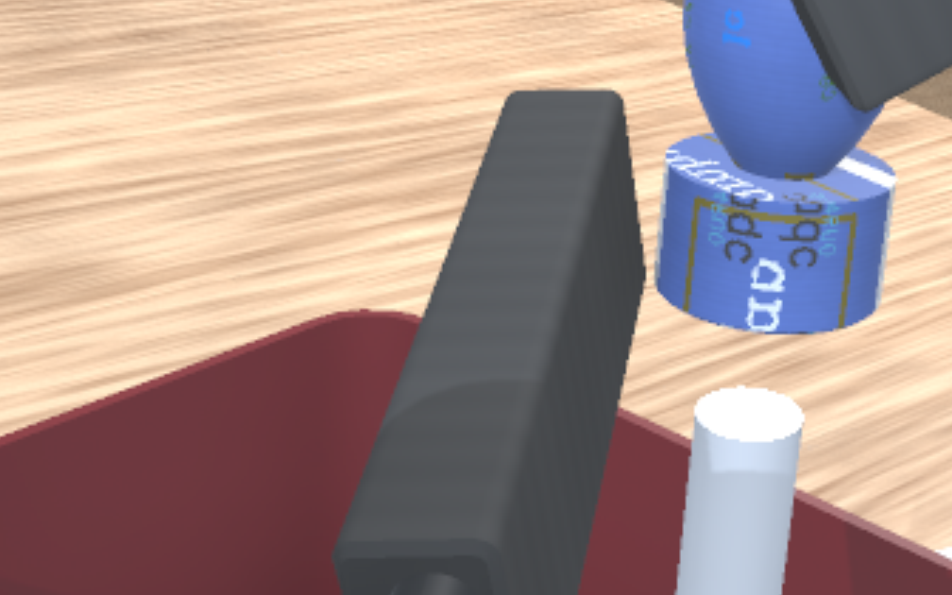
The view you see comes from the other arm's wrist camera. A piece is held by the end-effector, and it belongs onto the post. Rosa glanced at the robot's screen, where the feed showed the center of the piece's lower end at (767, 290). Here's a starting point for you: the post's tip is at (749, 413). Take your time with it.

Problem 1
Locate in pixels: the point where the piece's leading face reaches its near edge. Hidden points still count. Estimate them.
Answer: (762, 335)

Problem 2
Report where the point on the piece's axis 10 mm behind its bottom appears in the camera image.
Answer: (783, 146)

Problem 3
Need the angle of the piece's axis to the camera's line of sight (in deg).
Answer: 68

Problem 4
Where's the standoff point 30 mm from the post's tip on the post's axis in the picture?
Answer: (795, 15)

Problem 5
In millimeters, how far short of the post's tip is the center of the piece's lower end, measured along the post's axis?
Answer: 13 mm

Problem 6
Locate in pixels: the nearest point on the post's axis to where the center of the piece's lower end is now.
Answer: (768, 248)

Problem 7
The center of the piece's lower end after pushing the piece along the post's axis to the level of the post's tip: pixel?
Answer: (747, 463)

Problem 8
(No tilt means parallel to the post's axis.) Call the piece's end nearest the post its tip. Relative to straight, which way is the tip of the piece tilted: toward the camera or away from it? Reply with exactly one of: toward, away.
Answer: toward

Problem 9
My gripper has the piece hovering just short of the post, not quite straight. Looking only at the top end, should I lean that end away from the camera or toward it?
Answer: Toward the camera.

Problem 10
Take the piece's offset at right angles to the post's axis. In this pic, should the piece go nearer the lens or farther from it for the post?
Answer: Farther
